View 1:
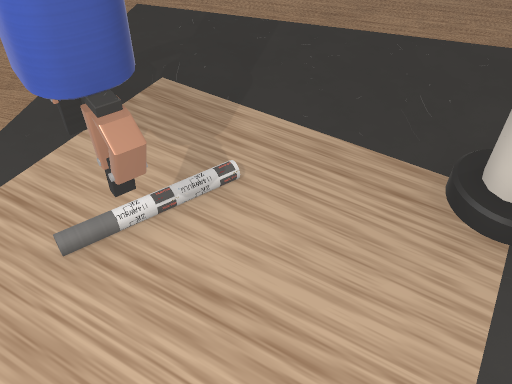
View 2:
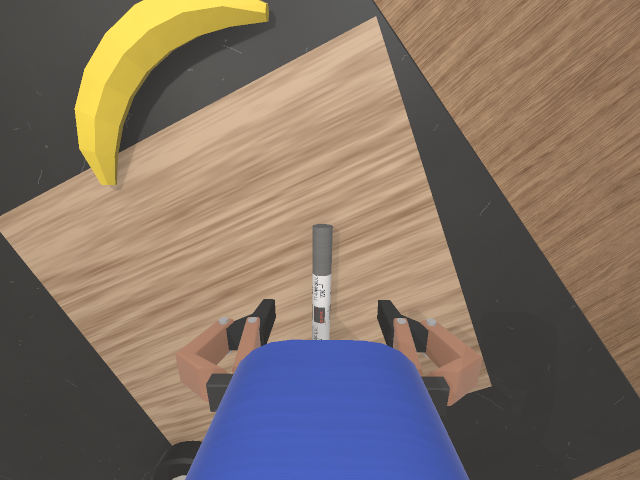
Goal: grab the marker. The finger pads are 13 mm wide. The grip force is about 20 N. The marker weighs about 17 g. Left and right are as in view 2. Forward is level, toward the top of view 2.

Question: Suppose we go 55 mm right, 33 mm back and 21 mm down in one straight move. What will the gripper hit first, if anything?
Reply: Nothing
